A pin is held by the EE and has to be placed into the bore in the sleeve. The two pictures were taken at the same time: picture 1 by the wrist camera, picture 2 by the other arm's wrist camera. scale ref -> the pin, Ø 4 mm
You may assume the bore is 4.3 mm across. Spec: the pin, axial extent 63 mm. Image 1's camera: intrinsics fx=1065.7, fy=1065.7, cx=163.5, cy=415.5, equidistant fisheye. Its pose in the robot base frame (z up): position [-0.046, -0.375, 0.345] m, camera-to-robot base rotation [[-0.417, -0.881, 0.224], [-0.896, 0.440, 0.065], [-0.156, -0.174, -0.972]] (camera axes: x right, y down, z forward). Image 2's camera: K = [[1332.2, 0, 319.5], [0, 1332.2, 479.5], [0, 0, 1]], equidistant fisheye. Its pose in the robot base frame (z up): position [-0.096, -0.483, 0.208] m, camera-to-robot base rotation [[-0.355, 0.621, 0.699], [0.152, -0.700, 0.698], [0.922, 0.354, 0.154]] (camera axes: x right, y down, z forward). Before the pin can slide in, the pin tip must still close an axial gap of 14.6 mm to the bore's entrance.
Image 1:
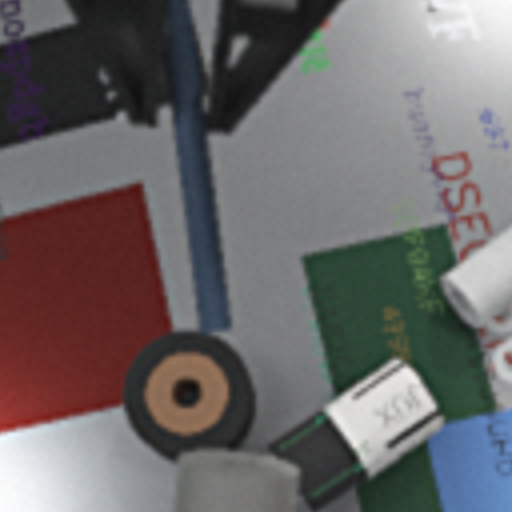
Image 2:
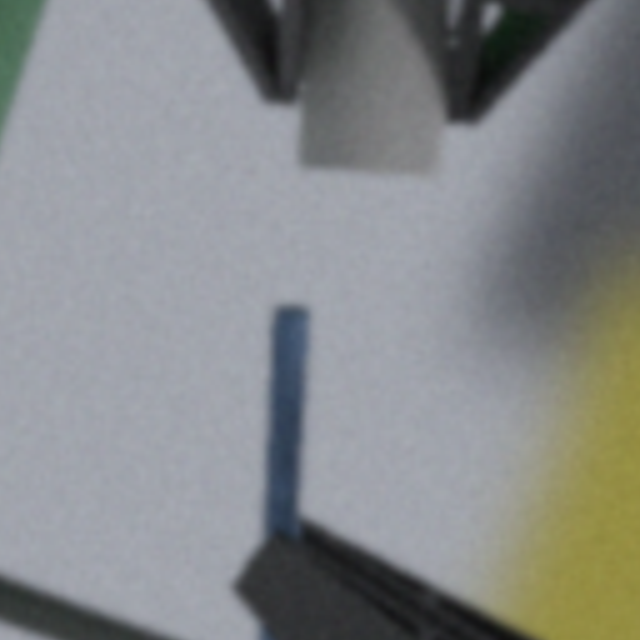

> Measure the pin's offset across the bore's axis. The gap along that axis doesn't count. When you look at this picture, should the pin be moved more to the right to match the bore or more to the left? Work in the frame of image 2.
right

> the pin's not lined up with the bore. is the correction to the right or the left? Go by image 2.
to the right

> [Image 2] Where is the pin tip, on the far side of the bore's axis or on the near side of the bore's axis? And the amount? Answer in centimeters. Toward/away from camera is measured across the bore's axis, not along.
far side, 0.48 cm

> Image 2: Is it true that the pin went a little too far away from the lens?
Yes

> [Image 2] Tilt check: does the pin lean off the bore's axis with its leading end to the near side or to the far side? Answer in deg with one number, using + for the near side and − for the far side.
13

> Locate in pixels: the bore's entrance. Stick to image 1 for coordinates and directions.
(239, 464)

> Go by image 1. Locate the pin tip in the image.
(216, 331)

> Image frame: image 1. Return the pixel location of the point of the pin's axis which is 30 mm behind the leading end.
(184, 87)

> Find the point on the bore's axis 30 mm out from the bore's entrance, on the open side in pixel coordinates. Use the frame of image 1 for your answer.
(268, 207)

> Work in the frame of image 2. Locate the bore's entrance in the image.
(368, 172)

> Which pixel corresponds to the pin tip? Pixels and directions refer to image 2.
(291, 311)

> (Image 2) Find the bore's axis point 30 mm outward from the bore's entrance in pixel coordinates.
(348, 472)

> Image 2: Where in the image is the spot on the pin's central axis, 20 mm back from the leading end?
(282, 486)

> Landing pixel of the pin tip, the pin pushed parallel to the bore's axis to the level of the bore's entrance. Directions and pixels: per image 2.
(300, 168)

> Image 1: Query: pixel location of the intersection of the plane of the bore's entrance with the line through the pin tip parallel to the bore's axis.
(203, 448)
